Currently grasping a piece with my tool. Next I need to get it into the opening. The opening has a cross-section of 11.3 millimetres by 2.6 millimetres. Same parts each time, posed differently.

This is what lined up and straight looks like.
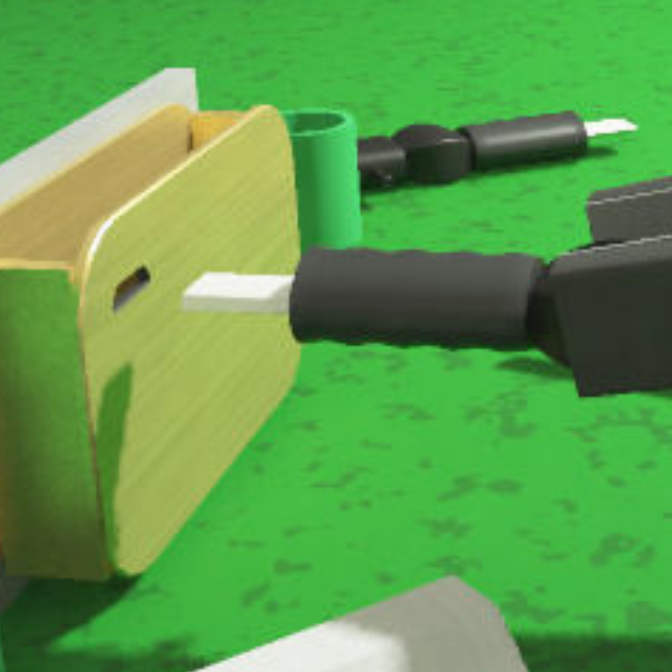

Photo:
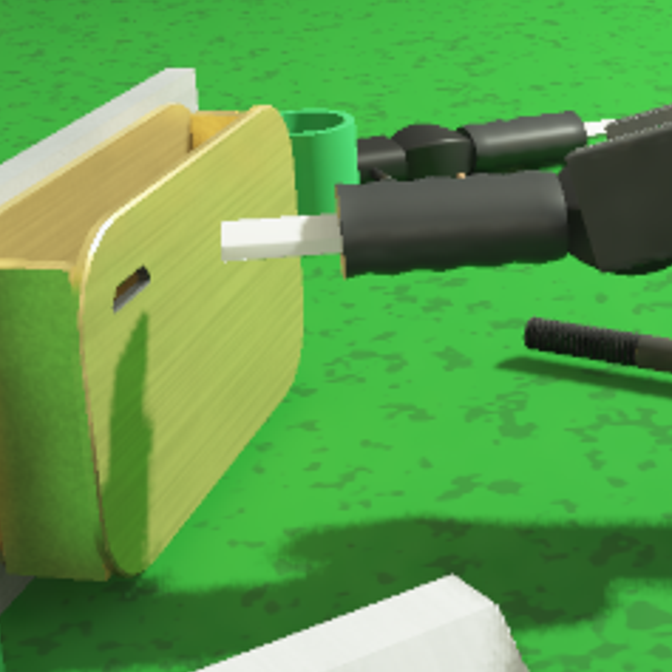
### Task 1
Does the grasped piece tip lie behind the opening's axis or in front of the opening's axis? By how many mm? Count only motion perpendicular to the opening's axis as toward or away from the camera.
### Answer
4.1 mm behind
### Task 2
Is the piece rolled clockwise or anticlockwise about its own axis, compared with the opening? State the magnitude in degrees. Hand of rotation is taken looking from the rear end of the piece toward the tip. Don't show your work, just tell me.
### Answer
5.9° anticlockwise
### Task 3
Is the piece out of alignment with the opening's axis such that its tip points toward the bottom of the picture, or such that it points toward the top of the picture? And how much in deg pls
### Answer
6.4° down
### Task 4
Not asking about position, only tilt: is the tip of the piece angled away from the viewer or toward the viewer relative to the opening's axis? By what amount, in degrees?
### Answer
18.9° toward
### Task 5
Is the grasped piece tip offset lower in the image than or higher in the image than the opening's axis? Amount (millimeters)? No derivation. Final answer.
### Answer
6.5 mm higher
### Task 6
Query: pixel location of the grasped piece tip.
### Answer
(221,239)
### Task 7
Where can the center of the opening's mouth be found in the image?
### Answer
(131,286)
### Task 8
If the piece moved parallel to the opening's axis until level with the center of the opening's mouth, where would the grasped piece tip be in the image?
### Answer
(146,237)

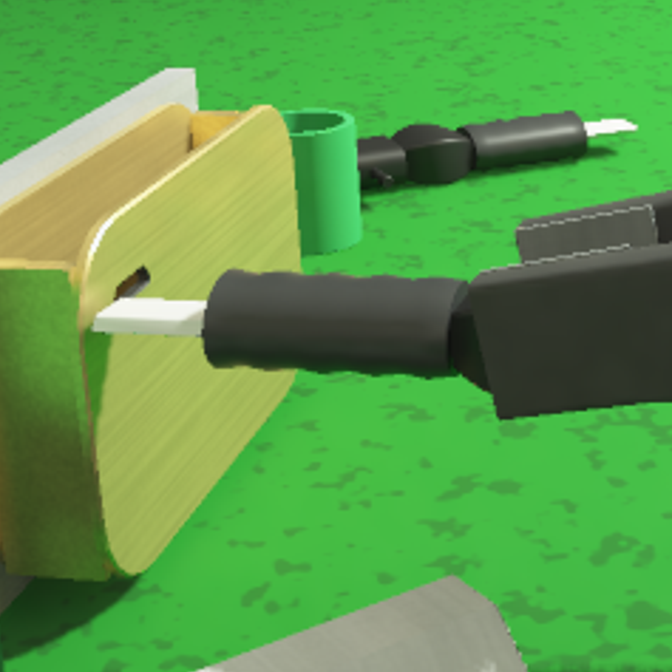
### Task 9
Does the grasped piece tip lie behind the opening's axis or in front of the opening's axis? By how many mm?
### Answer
9.2 mm in front
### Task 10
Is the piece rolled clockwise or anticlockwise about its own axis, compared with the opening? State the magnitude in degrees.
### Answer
4.6° clockwise
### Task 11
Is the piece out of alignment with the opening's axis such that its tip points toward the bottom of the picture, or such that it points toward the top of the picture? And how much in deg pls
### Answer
0.0°
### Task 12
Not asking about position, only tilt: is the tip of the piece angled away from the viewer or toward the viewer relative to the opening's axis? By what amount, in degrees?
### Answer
0.0°
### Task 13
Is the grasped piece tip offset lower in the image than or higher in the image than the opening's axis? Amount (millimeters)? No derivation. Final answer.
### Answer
3.4 mm lower
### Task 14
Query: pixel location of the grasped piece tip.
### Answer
(109,313)
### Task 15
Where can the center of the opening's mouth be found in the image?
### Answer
(131,286)
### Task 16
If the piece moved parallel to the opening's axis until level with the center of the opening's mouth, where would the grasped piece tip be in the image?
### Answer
(98,312)

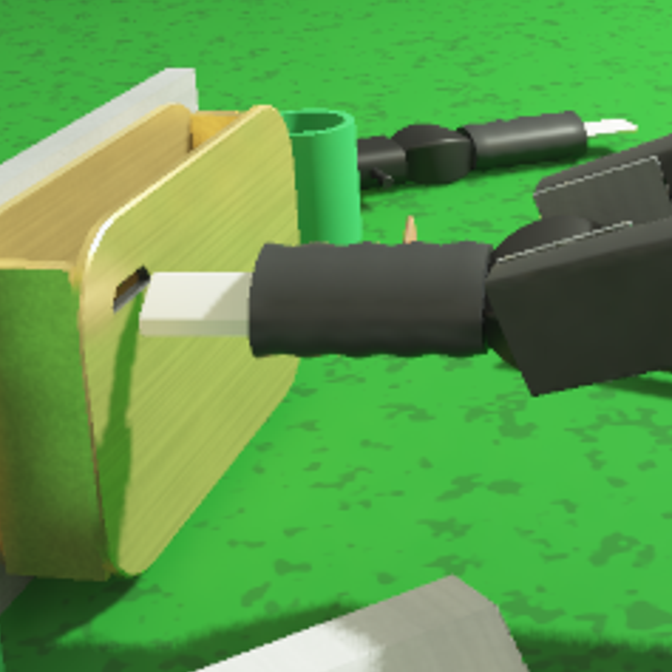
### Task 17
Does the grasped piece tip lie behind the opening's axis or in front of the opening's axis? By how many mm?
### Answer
0.6 mm behind
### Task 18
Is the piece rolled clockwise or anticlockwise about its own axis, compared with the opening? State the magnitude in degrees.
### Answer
28.5° anticlockwise
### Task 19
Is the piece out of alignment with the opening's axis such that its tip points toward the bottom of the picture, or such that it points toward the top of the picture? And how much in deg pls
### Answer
2.6° down
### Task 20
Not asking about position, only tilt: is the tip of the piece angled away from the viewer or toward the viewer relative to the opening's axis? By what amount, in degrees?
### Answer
3.3° toward
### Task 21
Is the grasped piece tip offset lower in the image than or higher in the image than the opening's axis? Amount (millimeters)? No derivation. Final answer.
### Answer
1.6 mm lower
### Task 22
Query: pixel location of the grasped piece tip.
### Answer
(147,300)
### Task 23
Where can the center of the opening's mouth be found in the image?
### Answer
(131,286)
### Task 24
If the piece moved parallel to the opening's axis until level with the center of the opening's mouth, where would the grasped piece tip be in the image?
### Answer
(132,299)

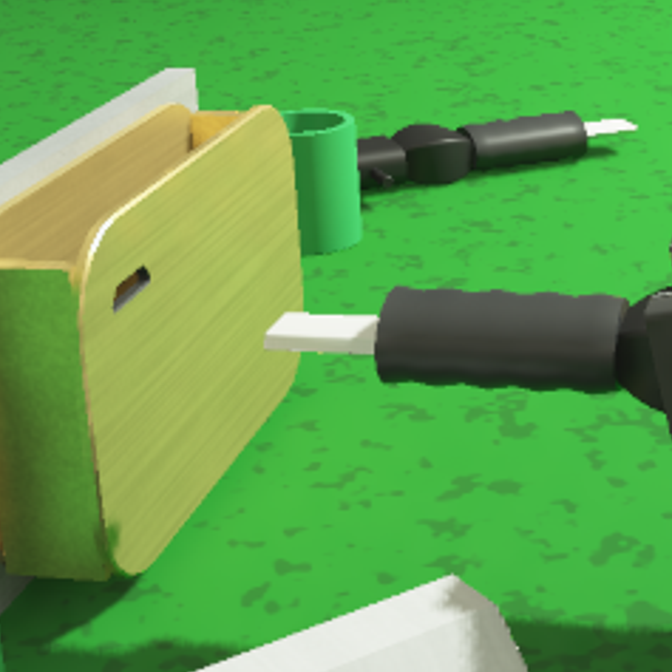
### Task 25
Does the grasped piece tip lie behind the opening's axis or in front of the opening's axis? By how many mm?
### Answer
1.6 mm behind
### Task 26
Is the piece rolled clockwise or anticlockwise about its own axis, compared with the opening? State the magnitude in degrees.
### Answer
1.6° clockwise
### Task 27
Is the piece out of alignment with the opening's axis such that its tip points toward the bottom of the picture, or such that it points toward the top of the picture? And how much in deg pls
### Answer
0.0°
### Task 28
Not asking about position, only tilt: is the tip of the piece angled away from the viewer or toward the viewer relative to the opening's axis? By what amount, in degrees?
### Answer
0.0°
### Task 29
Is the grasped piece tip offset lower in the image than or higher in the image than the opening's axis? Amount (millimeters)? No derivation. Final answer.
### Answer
4.6 mm lower
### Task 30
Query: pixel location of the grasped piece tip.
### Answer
(275,329)
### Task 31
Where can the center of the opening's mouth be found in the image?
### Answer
(131,286)
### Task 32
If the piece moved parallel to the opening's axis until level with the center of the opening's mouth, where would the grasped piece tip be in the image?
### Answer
(134,323)

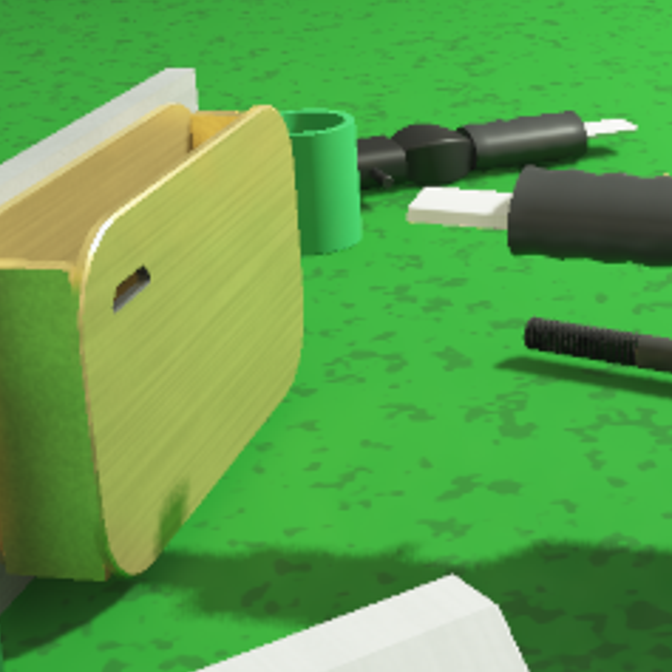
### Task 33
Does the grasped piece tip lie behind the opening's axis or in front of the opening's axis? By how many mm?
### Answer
26.8 mm behind
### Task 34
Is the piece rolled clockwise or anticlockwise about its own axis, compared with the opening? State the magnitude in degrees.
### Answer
4.8° anticlockwise
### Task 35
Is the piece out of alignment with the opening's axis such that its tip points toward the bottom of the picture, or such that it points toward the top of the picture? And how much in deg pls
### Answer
2.9° up
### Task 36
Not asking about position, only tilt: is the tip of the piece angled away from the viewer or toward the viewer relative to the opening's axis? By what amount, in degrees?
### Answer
3.4° away
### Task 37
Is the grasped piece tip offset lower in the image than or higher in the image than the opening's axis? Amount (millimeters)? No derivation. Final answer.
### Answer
12.5 mm higher
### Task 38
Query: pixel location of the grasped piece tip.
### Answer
(417,202)
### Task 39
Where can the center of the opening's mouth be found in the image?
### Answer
(131,286)
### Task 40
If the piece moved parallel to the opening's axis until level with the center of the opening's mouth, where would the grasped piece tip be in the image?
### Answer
(211,196)

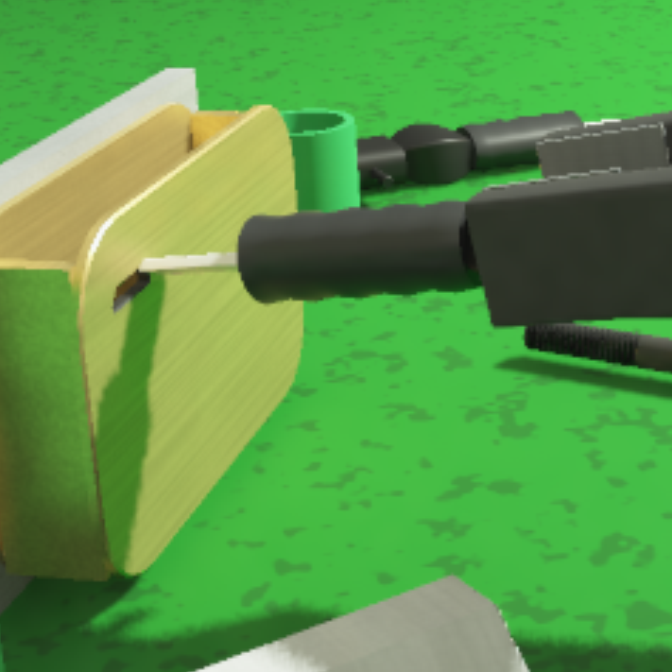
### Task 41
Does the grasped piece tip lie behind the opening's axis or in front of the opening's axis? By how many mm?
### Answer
6.6 mm behind
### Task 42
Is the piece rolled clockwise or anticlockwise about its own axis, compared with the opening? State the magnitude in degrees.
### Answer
21.9° clockwise
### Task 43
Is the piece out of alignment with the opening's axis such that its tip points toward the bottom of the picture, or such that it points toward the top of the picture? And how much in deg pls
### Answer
5.5° down
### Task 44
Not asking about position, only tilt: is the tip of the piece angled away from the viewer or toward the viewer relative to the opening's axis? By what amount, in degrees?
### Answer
4.3° away
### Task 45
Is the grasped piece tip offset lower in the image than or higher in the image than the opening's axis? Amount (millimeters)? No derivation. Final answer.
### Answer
2.7 mm higher
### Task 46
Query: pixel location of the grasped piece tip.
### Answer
(156,266)
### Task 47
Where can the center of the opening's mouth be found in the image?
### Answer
(131,286)
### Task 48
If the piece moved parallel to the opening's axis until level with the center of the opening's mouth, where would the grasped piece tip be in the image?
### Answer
(152,266)

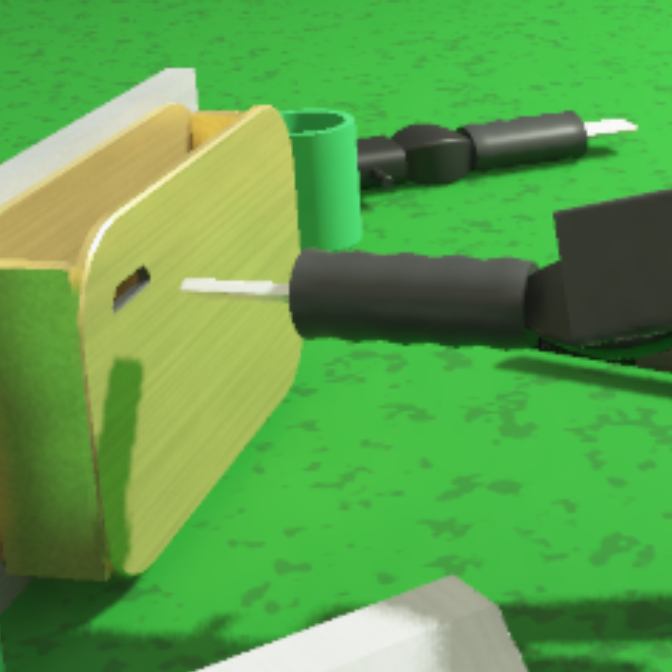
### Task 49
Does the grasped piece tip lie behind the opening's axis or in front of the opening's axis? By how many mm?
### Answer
2.6 mm behind
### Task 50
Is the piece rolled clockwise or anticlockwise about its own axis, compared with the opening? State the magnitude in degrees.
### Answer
25.9° clockwise
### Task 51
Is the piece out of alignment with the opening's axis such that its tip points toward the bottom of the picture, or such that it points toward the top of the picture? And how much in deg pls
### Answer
0.6° up
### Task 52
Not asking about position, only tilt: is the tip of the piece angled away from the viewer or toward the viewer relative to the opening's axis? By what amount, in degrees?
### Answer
0.8° toward
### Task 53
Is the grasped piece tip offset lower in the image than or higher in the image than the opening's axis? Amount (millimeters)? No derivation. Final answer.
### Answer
0.2 mm higher
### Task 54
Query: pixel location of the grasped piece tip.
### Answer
(194,288)
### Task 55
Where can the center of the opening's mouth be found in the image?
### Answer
(131,286)
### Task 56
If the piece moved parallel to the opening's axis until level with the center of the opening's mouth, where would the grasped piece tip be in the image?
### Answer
(139,286)
